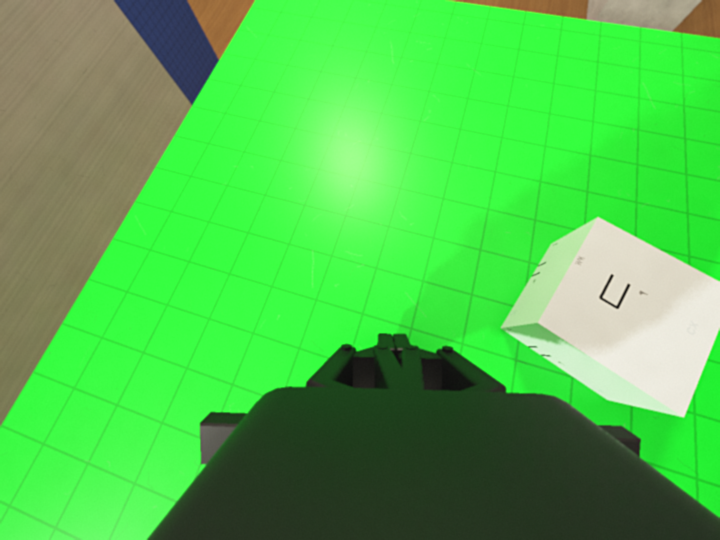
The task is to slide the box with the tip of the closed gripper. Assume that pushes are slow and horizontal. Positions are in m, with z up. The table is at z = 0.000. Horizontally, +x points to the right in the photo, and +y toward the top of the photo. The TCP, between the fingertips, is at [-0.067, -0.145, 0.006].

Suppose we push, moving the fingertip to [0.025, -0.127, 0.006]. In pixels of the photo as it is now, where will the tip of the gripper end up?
[569, 317]

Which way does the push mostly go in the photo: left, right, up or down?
right

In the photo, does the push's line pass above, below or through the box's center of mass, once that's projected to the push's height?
Through it

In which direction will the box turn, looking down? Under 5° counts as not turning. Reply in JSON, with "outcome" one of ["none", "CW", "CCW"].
{"outcome": "none"}
